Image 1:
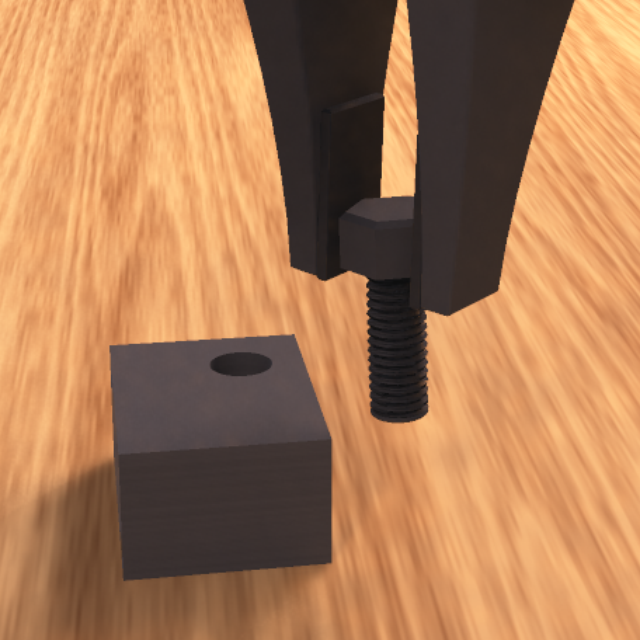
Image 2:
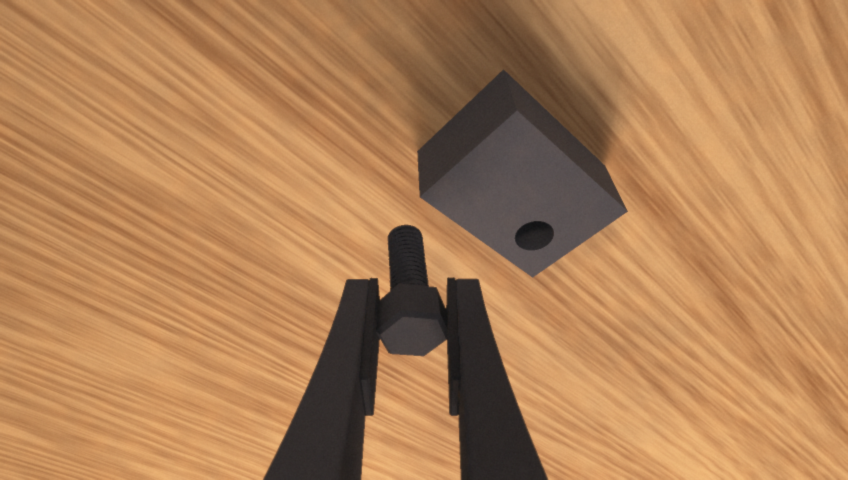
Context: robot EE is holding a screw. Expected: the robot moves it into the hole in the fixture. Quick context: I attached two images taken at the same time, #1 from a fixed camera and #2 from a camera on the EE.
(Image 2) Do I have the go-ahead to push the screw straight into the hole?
Not yet. Tilt the screw's rear end 2.5 deg left, pivoting on its tip. Move the screw 35.8 mm right and 8.0 mm to the far side. Then slide it straight in.
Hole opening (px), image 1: [241, 363]
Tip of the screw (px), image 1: [399, 412]
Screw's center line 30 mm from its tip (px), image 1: [394, 239]
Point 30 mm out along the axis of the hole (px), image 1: [238, 203]
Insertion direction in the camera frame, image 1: [-0.01, 0.96, 0.28]
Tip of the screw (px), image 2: [405, 237]
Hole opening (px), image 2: [534, 236]
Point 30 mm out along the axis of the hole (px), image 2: [557, 316]
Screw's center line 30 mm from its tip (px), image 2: [412, 320]
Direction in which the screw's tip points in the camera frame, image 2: [-0.08, -0.66, 0.74]
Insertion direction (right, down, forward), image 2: [-0.04, -0.66, 0.75]
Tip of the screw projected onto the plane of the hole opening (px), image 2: [405, 234]
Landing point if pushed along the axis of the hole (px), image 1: [399, 419]

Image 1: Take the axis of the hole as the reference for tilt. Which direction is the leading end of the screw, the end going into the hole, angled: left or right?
right

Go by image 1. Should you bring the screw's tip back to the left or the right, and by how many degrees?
The left, 1.9°
